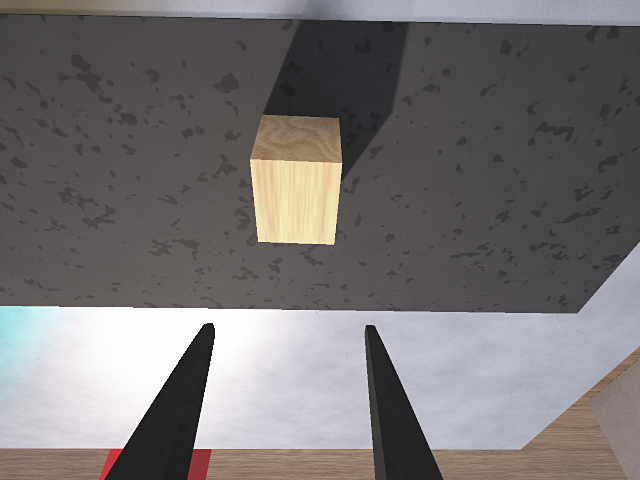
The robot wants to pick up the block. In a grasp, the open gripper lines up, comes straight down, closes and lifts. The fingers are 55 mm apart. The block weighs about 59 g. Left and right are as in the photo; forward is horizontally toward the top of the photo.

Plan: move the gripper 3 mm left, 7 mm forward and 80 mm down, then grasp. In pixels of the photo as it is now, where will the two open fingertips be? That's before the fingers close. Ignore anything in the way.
[238, 183] and [346, 185]

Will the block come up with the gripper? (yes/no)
yes

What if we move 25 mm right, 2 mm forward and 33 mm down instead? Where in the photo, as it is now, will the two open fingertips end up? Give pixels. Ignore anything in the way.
[289, 257] and [418, 259]

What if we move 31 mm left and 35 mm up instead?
[83, 427] and [269, 429]

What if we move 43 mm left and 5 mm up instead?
[90, 337] and [244, 339]

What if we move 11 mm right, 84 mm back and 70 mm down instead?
[279, 306] and [362, 307]

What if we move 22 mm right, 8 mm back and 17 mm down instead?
[281, 303] and [414, 304]

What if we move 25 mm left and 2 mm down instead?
[148, 322] and [297, 323]

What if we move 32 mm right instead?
[302, 327] and [453, 328]

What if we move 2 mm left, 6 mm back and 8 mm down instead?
[217, 318] and [357, 320]
